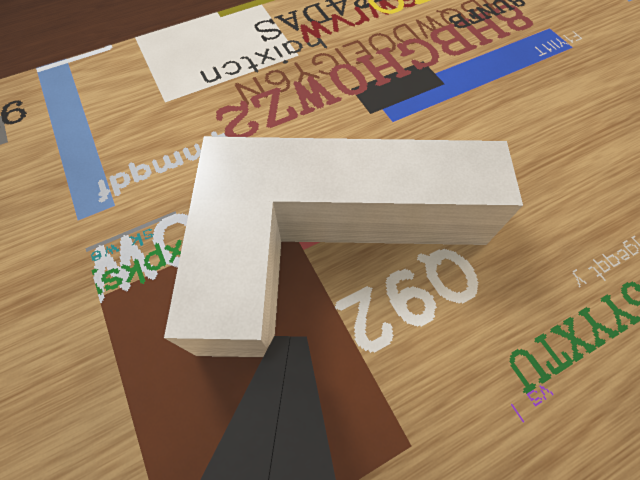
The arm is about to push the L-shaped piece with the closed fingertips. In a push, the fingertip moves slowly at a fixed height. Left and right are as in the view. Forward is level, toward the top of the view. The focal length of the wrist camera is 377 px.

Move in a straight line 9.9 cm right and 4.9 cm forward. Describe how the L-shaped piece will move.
It slides along with almost no turn.
